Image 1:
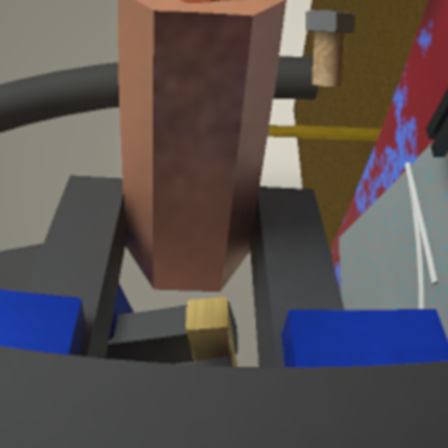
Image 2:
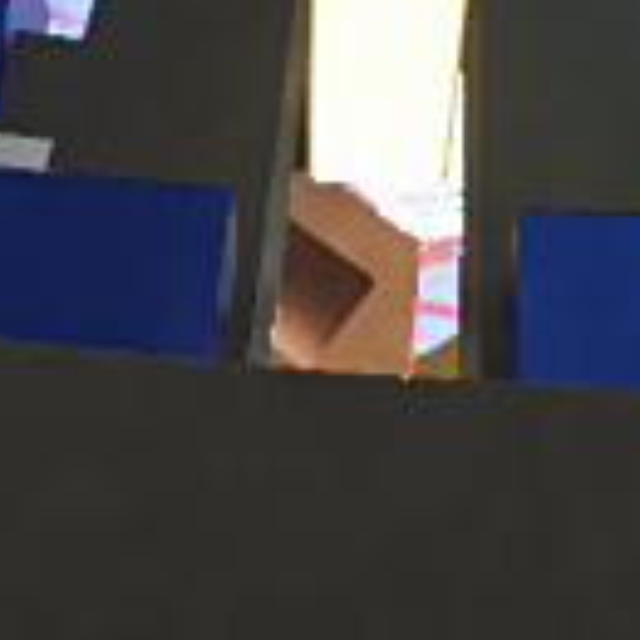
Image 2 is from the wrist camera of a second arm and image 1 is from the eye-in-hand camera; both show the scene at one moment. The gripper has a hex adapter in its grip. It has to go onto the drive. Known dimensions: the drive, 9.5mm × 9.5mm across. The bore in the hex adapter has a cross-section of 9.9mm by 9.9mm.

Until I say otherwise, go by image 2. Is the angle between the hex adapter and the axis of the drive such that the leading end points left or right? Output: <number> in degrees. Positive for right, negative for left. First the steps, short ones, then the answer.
Leading end at (295, 290)
20 mm back along its center line: (285, 350)
If it were straight, that would be at (297, 391)
The difference has a component of 13.3 px left
At about 10.51 px/mm, that's 13.3 / 10.51 = 1.3 mm
Its rear end leans asin(1.3 / 20) = 4° that way, so its leading end points right
Final answer: +4
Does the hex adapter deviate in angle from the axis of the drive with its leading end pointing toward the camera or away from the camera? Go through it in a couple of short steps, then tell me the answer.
Leading end at (295, 290)
20 mm back along its center line: (285, 350)
If it were straight, that would be at (297, 391)
The difference has a component of 38.3 px away from the camera
At about 9.31 px/mm, that's 38.3 / 9.31 = 4.1 mm
Its rear end leans asin(4.1 / 20) = 12° that way, so its leading end points toward the camera
Final answer: Toward
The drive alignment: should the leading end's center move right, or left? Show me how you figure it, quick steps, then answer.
Leading end at (295, 290), drive at (380, 126)
Gap along the axis ≈ 24.0 mm
Pushed straight on, it lands at (292, 123)
Its miss has a component of 87.6 px left
Scale that way ≈ 14.42 px/mm
Offset = 87.6 / 14.42 = 6.1 mm
Final answer: Right
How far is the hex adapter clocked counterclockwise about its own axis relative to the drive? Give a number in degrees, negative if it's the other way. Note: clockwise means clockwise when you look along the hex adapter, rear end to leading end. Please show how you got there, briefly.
Across its leading end, its midline runs from (191, 214) to (403, 368)
Matched to the drive, that would run from (163, 275) to (427, 303)
So it's rolled about 31° counterclockwise
Final answer: +31
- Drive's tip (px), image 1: (206, 313)
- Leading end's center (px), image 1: (187, 251)
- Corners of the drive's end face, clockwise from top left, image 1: (187, 300), (226, 296), (227, 326), (185, 329)
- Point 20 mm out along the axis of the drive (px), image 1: (193, 247)
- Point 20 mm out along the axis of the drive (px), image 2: (370, 269)
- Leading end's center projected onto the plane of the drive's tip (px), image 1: (205, 332)
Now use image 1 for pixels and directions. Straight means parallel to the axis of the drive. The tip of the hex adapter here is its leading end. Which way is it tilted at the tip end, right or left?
left
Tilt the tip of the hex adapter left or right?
Right
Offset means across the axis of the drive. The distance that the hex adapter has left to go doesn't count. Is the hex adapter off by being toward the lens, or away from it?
Toward the lens, 5.9 mm.
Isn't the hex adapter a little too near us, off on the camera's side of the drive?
Yes
